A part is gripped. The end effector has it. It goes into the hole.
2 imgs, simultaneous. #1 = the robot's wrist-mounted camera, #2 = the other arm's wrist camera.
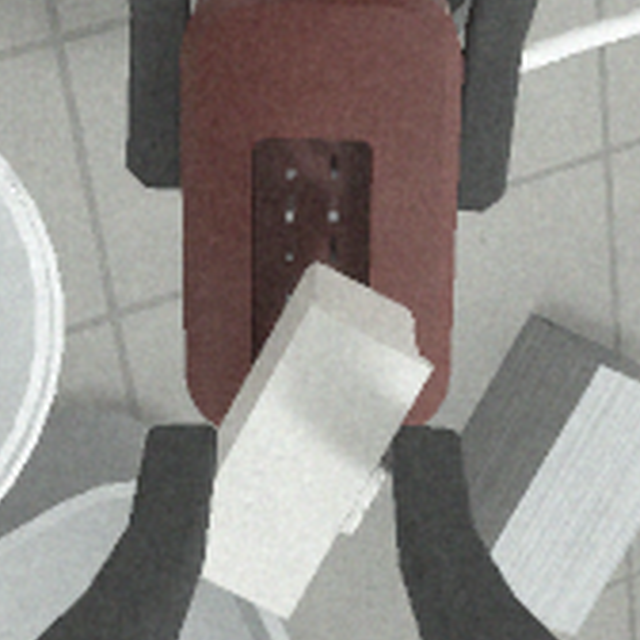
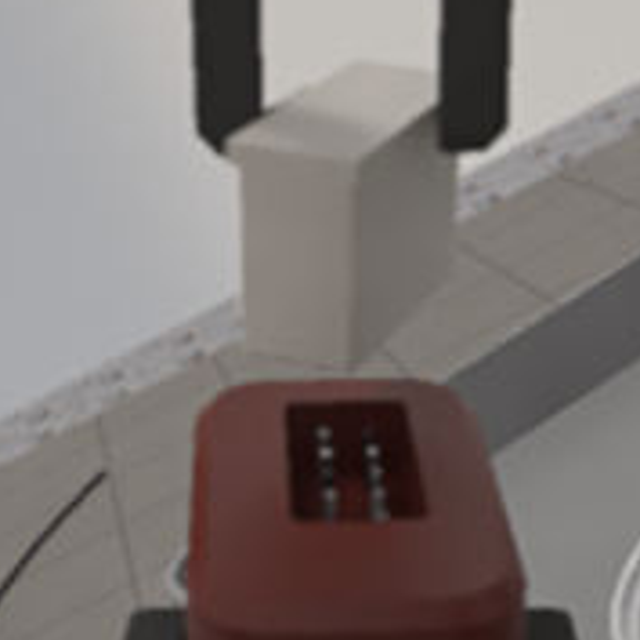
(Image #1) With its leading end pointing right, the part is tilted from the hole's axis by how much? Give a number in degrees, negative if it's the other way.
1

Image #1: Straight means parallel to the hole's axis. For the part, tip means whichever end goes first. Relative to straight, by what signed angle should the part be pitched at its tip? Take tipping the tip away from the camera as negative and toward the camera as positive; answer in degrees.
+4°

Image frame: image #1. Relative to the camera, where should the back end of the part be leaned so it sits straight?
Away from the camera

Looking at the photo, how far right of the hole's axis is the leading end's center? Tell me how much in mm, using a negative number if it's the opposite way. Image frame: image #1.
0

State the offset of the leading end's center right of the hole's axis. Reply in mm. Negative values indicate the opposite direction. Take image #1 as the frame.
0

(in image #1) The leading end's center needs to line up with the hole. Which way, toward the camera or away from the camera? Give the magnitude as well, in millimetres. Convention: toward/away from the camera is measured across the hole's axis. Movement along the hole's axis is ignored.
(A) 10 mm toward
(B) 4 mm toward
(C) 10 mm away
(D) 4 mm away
A

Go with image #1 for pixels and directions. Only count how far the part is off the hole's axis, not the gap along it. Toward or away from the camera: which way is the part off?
Away from the camera

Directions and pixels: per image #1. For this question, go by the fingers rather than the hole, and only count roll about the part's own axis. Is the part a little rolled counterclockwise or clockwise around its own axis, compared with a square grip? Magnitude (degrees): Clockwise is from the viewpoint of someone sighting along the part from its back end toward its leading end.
clockwise, 27°

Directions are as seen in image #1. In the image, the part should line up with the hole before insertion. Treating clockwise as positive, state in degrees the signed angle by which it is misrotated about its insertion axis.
+27°

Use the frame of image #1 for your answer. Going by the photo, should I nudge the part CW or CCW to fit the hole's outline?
Nudge it 27° CCW.
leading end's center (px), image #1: (303, 394)
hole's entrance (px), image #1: (311, 262)
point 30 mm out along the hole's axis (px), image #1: (308, 378)
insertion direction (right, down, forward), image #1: [-0.01, -0.35, 0.94]
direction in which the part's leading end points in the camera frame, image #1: [0.00, -0.28, 0.96]
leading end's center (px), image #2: (352, 311)
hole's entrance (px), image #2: (352, 456)
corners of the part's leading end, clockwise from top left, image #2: (237, 351), (351, 254), (456, 274), (353, 376)
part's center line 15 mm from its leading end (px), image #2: (355, 151)
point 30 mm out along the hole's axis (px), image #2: (353, 117)
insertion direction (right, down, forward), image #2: [-0.01, 0.91, 0.41]
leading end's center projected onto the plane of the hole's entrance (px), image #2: (352, 411)
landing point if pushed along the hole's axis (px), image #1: (304, 356)

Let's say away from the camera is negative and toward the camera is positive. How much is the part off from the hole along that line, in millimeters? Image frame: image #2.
-10 mm

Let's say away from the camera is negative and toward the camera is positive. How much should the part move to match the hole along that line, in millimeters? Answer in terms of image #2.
+10 mm
